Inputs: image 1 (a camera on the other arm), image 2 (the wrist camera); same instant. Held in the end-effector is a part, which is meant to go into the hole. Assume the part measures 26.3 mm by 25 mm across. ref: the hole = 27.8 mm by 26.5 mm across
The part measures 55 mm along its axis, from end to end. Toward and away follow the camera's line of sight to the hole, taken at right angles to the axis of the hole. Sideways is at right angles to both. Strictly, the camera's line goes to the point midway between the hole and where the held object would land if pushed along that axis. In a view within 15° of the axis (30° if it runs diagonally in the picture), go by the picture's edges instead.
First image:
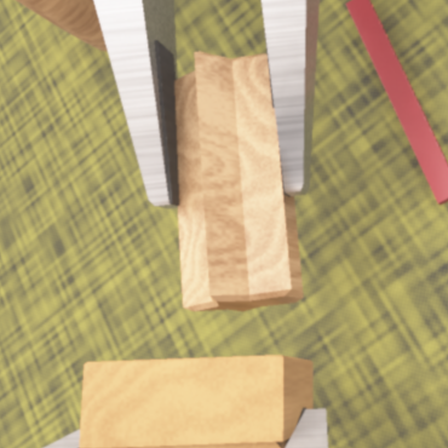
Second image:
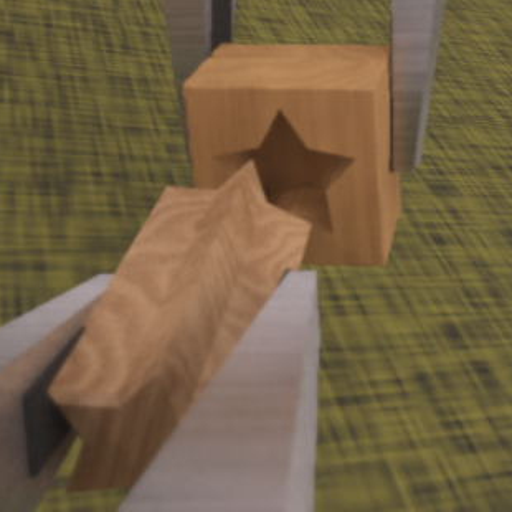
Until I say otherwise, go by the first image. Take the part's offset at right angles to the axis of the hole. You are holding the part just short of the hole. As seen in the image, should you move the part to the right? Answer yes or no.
No

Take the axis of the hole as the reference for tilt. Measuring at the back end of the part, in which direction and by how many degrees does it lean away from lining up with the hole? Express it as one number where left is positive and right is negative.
+5°

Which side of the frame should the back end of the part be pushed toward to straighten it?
Right

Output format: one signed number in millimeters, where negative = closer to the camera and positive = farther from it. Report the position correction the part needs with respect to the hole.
-1.0

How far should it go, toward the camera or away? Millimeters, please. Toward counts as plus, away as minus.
+1.0 mm
